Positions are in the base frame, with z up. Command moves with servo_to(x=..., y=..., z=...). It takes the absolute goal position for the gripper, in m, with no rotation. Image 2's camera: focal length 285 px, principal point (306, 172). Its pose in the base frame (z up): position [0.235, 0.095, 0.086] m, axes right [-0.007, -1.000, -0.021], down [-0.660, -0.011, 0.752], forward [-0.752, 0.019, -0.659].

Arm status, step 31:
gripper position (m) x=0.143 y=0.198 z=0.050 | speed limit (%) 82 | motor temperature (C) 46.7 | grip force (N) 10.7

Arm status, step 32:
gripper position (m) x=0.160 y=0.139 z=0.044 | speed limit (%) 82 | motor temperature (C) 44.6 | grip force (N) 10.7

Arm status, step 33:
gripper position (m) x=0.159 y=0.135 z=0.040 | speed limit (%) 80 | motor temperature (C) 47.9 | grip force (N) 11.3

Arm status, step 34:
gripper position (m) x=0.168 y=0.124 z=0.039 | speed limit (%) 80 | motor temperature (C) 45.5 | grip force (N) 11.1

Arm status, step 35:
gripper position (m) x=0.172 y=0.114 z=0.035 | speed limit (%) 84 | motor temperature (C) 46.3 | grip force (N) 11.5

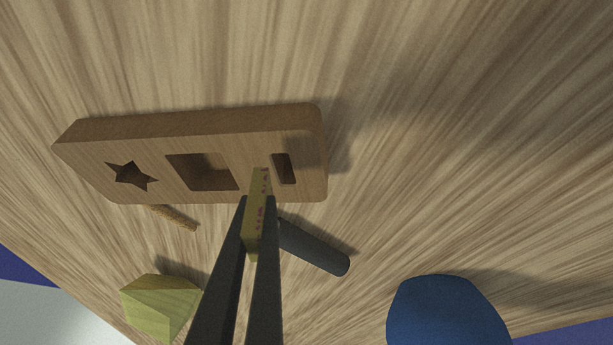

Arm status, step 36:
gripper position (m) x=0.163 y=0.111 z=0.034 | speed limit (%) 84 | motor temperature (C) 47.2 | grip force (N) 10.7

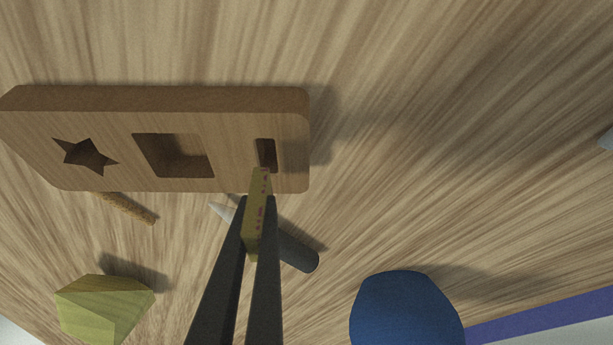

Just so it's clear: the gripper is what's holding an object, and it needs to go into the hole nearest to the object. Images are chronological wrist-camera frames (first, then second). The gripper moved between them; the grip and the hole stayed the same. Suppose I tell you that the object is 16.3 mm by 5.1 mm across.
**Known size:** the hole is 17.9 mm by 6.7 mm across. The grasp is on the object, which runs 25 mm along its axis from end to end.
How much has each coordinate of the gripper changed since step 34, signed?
x=-0.005 y=-0.013 z=-0.005
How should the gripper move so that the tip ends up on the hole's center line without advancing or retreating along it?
servo_to(x=0.164, y=0.111, z=0.034)
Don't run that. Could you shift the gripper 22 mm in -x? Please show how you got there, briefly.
Now at x=0.163 y=0.111 z=0.034
Move by x=-0.022 y=0.000 z=0.000
x: 0.163 - 0.022 = 0.141
y: 0.111 + 0.000 = 0.111
z: 0.034 + 0.000 = 0.034
So: servo_to(x=0.141, y=0.111, z=0.034)
